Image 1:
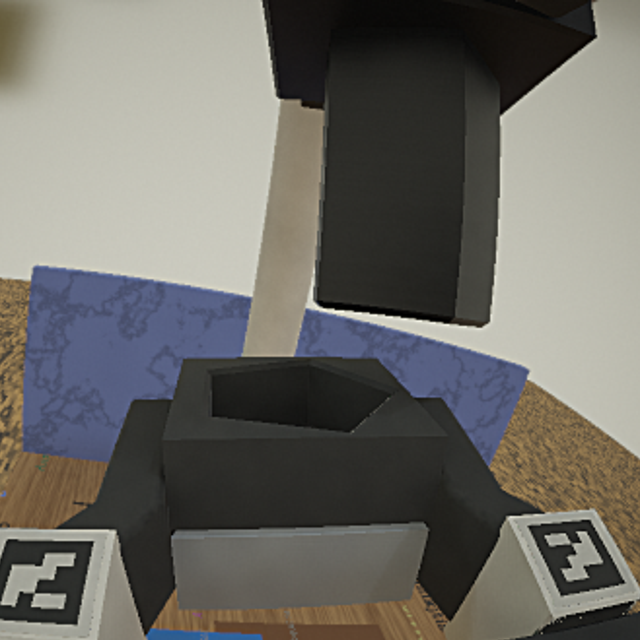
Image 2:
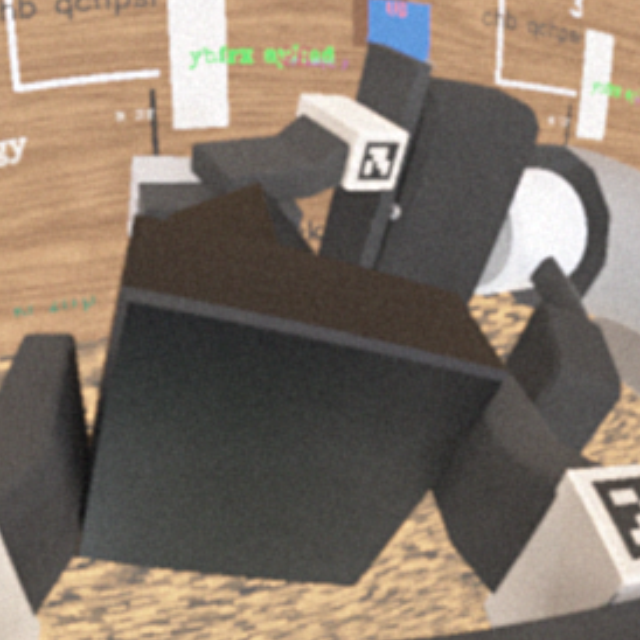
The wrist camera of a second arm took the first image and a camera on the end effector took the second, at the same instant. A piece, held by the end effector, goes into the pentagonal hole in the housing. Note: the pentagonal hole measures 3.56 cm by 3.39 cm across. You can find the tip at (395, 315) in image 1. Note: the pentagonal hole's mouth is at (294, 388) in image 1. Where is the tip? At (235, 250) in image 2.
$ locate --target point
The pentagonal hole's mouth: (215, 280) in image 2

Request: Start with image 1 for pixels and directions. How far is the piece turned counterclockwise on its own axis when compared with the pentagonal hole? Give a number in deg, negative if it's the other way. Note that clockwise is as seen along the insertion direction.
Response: -8
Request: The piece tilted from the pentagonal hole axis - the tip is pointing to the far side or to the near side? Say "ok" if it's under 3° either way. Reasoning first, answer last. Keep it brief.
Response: If it were straight, the piece would be seen about 79° from end-on
It's seen about 89° from end-on
Its back end leans 89 - 79 = 10° to the far side, so its tip points to the near side
Final answer: Near side
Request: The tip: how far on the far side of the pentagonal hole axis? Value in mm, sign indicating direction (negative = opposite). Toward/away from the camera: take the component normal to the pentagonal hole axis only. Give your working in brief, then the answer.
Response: Image 1: tip at (395, 315), pentagonal hole at (294, 388)
Image 2: tip at (235, 250), pentagonal hole at (215, 280)
Let g be the gap along the axis, d the offset away from image 1's camera, and s the offset to the right in image 1
s ≈ 17.3 mm
In image 1 it looks 14.0 mm out along the axis: 0.94 g + 0.34 d - 0.03 s = 14.0
In image 2 it looks 6.6 mm across the axis (right is positive): -0.8 d + 0.6 s = 6.6
Solving: g = 13.7 mm, d = 4.7 mm
Final answer: +4.7
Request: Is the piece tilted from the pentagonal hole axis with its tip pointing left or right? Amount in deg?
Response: Left, 2°
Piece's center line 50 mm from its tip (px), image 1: (407, 60)
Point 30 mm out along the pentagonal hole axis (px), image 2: (241, 354)
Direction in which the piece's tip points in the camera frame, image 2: [-0.05, -0.65, 0.76]
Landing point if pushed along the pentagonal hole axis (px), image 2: (223, 221)
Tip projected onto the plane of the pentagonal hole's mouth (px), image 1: (388, 388)
